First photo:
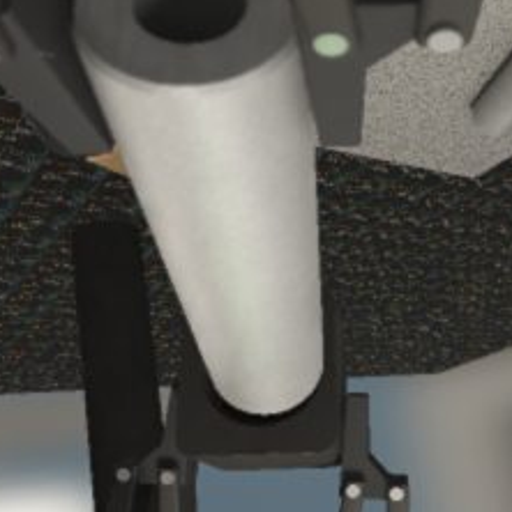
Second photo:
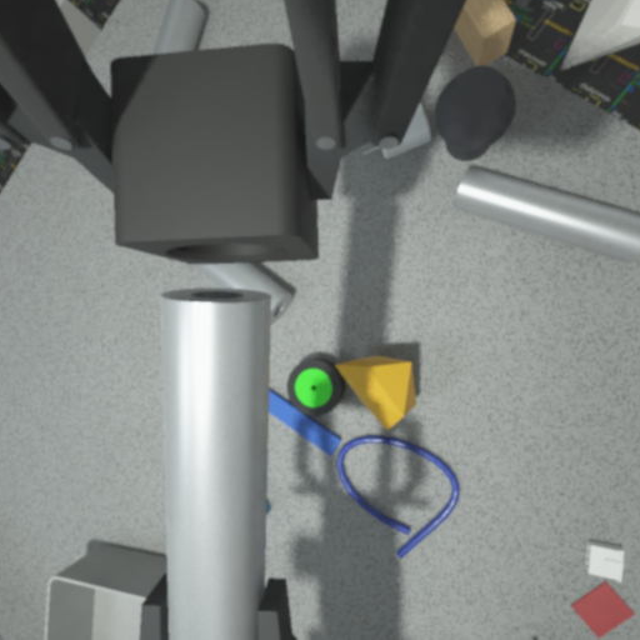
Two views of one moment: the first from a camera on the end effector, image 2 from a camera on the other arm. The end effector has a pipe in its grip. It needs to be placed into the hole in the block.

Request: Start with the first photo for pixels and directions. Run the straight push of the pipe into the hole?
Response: Not yet. Tilt the pipe's tail end 5° left and 10° down in the image, pivoting on its tip. Move the pipe 4 mm left and 2 mm up in the image. Then push it straight in.
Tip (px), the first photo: [266, 360]
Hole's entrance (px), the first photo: [261, 365]
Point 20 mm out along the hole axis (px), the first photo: [249, 350]
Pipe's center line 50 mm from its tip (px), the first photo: [250, 283]
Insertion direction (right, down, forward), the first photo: [0.00, 0.28, 0.96]
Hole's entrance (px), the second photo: [230, 253]
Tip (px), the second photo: [217, 294]
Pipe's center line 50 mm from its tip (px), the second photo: [217, 436]
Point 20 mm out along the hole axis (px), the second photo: [232, 314]
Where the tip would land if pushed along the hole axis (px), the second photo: [216, 253]
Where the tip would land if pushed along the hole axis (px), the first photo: [274, 370]

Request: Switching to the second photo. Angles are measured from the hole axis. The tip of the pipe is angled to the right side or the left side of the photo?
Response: It is angled to the right side.
